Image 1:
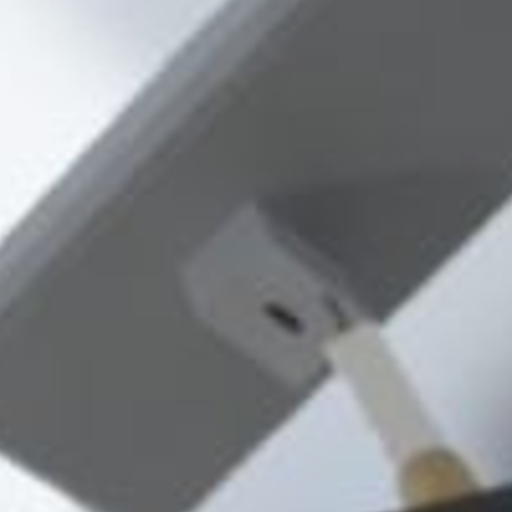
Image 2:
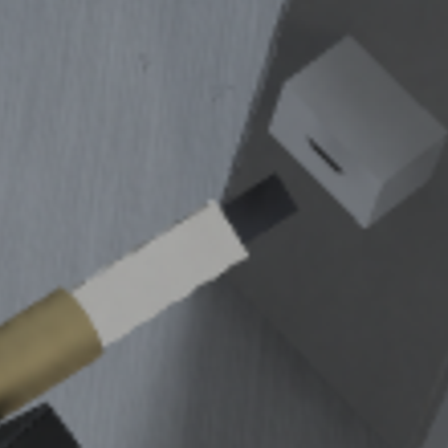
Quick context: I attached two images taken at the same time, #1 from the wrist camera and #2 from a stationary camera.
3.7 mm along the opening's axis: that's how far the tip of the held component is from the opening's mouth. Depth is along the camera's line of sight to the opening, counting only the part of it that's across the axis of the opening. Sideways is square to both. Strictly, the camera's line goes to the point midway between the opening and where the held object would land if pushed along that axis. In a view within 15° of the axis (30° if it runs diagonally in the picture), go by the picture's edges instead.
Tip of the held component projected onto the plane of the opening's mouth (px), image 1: x=323, y=288
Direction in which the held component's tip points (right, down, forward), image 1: [-0.38, -0.44, 0.81]
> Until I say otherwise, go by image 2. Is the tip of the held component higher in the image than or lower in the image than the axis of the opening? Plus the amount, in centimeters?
0.05 cm lower
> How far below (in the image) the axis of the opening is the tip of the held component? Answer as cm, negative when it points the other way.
0.05
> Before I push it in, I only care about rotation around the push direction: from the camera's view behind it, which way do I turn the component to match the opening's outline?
Counterclockwise
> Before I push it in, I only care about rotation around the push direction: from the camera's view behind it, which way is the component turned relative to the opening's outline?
Clockwise
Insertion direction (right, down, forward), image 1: [-0.33, -0.40, 0.86]
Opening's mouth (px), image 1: x=284, y=317
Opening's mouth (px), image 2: x=324, y=156
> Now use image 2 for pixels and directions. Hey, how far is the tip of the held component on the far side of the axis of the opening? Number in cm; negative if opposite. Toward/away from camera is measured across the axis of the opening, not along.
0.49
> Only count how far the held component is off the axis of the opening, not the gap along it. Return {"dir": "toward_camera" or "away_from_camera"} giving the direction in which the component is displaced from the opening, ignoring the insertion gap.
{"dir": "away_from_camera"}
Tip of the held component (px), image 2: x=286, y=191
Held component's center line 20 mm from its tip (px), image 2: x=135, y=287
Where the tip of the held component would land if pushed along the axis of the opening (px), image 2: x=311, y=171
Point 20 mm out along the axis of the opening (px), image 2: x=182, y=264
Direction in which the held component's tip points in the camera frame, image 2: [0.84, -0.47, 0.28]
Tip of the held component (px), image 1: x=333, y=307
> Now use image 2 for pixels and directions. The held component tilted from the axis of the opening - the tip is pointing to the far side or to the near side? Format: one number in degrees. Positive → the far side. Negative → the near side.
-1
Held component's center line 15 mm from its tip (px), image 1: x=384, y=397
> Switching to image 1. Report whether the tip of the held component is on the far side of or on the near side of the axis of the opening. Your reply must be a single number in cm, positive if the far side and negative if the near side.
-0.11
